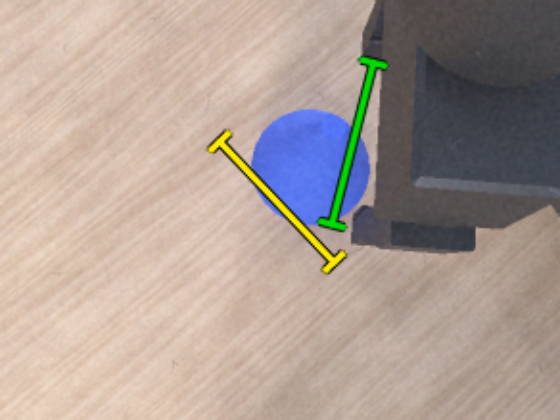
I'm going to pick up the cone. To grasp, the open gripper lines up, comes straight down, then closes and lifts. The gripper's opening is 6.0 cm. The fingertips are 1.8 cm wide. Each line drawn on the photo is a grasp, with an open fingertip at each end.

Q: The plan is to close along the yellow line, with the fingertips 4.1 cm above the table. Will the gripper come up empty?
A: Yes.
